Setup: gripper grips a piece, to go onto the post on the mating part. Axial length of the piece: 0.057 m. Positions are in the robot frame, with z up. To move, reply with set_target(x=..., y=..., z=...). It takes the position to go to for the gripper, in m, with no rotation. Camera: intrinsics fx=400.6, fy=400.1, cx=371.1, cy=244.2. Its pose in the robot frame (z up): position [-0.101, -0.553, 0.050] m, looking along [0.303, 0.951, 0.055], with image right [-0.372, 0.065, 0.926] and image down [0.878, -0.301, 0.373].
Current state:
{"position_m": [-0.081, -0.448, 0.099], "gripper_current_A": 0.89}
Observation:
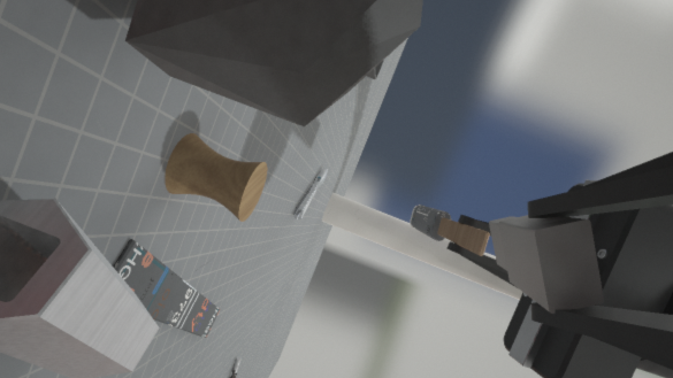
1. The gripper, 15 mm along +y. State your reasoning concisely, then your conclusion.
Now at [-0.081, -0.448, 0.099]
Move by [0.000, 0.015, 0.000]
x: -0.081 + 0.000 = -0.081
y: -0.448 + 0.015 = -0.433
z: 0.099 + 0.000 = 0.099
Answer: set_target(x=-0.081, y=-0.433, z=0.099)
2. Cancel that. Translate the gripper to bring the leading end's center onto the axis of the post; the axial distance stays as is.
set_target(x=-0.077, y=-0.449, z=0.099)
